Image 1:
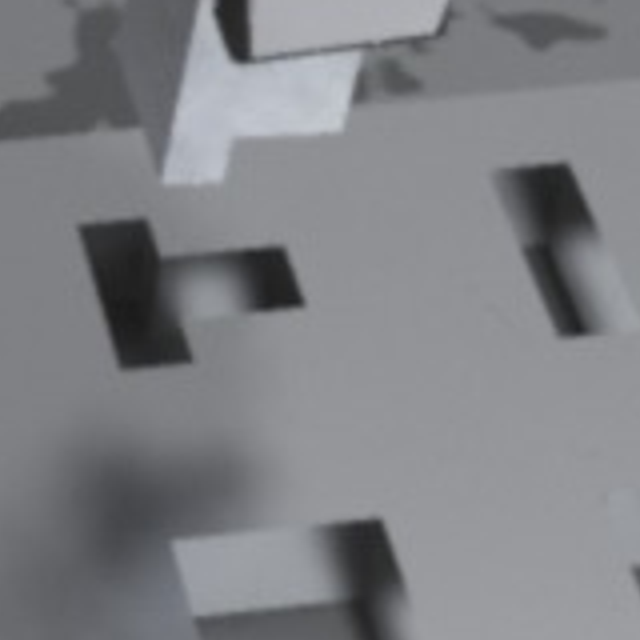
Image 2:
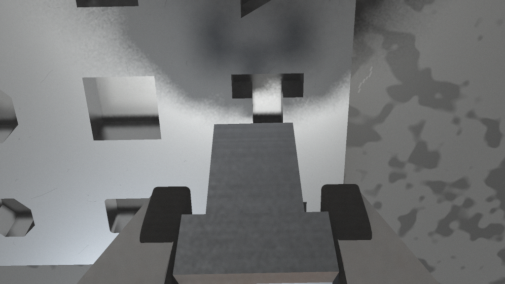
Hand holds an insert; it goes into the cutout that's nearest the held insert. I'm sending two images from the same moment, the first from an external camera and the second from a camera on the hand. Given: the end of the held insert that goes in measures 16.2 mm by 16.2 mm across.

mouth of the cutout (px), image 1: (197, 286)
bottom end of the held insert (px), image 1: (233, 115)
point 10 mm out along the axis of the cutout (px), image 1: (208, 205)
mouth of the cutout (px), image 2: (267, 106)
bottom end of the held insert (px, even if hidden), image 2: (254, 154)
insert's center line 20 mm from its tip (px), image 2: (255, 215)
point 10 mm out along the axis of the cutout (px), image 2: (268, 125)
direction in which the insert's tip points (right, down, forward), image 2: [-0.01, -0.54, 0.84]
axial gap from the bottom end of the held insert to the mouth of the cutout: 23.8 mm
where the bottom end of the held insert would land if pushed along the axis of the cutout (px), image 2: (253, 106)
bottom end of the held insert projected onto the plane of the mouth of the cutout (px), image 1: (204, 315)

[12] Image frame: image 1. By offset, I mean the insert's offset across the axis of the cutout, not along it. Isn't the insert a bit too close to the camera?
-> Yes

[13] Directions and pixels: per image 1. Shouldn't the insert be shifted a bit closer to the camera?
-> No
